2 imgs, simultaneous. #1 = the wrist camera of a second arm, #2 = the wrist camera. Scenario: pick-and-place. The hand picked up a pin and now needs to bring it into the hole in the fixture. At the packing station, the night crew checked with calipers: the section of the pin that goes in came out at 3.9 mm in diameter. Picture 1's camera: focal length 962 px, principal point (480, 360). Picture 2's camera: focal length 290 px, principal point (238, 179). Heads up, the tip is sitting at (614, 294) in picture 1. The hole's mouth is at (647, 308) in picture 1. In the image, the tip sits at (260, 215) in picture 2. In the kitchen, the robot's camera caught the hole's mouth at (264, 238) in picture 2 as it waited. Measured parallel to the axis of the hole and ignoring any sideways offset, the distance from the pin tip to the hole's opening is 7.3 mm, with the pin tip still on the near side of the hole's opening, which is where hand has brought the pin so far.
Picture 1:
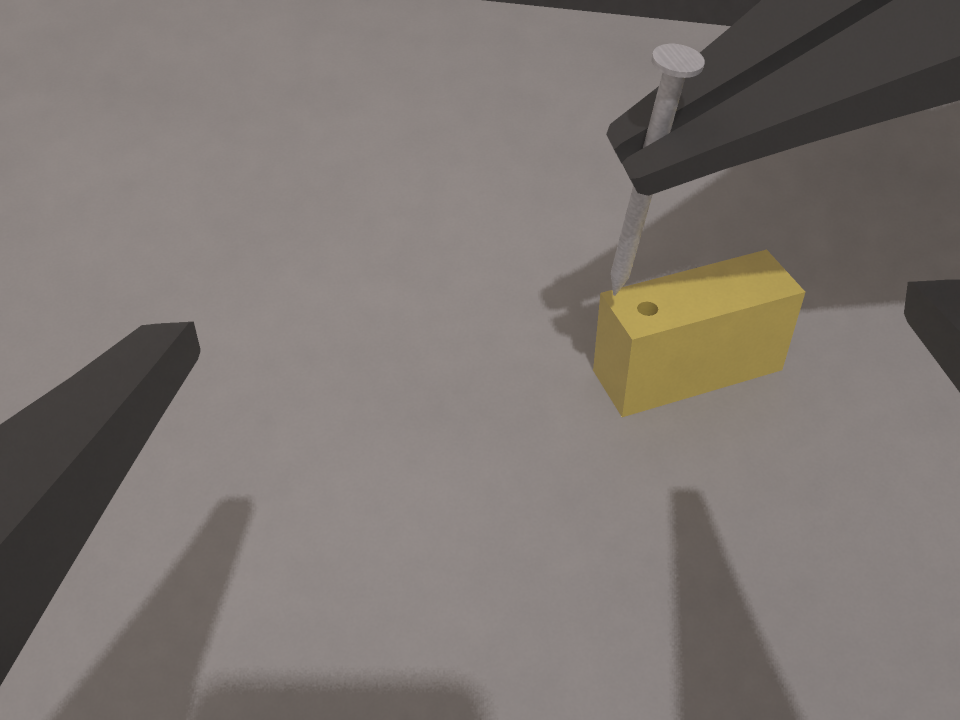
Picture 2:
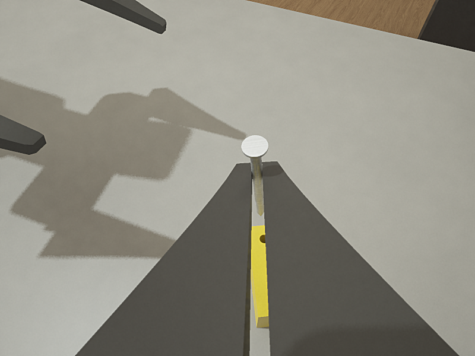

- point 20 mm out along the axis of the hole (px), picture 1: (658, 233)
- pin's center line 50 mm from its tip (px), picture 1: (672, 80)
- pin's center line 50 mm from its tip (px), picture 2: (255, 153)
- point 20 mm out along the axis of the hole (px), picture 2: (266, 218)
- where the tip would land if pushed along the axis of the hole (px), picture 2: (260, 222)
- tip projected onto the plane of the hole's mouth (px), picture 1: (611, 320)
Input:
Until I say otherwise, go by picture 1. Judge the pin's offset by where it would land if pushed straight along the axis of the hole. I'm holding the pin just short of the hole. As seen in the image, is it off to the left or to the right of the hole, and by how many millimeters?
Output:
To the left, 7.1 mm
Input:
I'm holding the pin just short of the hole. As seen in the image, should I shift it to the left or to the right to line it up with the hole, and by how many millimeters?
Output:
To the right, 7.1 mm
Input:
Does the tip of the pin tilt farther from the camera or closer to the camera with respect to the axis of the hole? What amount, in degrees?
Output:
farther, 1.9°
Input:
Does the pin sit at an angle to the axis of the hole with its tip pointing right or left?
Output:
left
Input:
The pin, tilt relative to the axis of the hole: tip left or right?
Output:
left
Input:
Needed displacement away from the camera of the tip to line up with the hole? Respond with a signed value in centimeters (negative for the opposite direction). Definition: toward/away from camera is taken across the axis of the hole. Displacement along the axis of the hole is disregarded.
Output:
0.51
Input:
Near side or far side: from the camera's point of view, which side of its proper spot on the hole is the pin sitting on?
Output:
Near side
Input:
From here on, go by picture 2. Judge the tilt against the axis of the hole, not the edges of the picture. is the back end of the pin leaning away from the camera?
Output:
no
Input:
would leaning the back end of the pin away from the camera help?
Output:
yes
